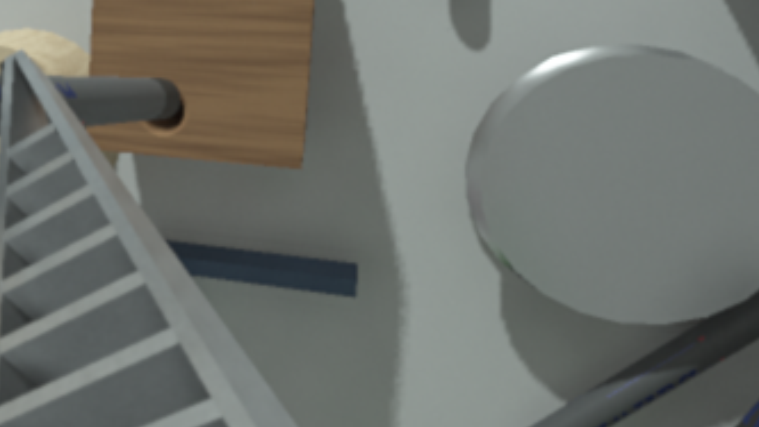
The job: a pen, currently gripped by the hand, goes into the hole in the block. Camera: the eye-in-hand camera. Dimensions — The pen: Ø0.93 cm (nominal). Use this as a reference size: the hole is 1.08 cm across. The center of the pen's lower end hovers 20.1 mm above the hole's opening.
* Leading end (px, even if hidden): [161, 98]
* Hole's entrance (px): [162, 111]
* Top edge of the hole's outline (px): [163, 89]
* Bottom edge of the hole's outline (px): [162, 132]
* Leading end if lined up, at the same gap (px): [147, 121]
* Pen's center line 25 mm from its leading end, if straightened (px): [140, 111]
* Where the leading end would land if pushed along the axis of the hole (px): [175, 90]
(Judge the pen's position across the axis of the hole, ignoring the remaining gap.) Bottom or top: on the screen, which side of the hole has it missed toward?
top
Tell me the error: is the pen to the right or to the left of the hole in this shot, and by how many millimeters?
To the right, 3.1 millimeters
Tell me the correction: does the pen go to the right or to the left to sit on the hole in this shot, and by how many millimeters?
To the left, 3.1 millimeters
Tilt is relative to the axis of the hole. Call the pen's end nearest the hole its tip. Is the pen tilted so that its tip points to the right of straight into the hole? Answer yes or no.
yes
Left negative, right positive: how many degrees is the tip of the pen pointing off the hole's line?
9°
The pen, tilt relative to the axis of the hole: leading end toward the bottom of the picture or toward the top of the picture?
Down
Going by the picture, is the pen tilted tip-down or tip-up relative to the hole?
tip-down
